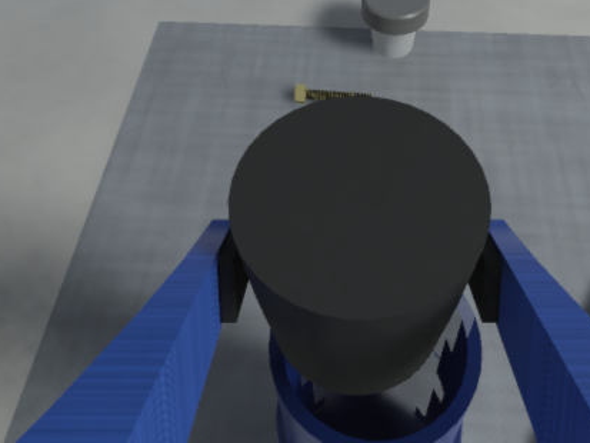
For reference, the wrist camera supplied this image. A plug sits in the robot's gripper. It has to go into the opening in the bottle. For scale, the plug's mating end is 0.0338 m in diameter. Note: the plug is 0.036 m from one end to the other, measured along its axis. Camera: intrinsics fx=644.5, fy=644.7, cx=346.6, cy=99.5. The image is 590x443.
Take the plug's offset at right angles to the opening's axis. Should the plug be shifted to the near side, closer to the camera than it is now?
Yes
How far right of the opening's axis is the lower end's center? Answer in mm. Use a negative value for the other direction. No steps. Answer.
-3.7
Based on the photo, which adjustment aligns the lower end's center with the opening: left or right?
right
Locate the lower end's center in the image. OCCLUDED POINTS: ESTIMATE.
[356, 306]
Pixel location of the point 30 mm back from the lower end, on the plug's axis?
[358, 217]
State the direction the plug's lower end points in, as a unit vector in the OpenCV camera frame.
[0.00, 0.67, 0.75]
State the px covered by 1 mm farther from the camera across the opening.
5.4
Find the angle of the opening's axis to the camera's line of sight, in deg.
21 degrees
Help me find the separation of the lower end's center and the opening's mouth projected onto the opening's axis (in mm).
7.4 mm
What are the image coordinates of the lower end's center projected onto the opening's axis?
[376, 323]
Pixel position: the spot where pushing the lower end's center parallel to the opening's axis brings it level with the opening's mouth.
[356, 323]
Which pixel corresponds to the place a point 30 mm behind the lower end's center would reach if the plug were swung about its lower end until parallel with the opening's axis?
[358, 217]
